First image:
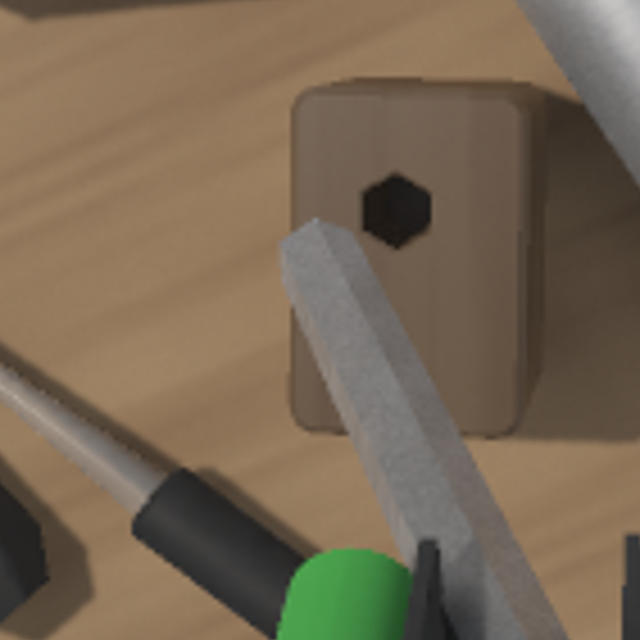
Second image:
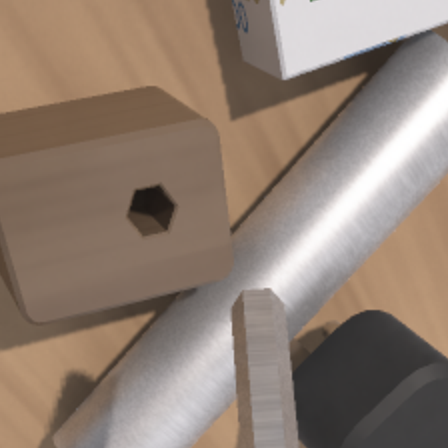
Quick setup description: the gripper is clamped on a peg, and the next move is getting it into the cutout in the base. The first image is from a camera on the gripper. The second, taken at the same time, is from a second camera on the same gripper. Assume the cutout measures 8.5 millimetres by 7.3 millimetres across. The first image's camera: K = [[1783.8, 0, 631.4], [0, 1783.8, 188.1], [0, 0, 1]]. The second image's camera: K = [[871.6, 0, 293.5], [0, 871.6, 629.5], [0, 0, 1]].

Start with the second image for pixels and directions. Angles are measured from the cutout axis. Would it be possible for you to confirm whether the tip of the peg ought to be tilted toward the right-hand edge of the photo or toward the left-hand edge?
It ought to be tilted toward the left-hand edge.
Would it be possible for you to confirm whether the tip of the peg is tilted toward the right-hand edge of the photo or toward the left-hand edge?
It is tilted toward the right-hand edge.
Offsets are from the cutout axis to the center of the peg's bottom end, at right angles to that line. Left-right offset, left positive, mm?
-1.1 mm
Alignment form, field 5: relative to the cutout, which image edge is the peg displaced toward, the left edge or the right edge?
Right edge
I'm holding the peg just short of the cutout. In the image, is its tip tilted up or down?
Up
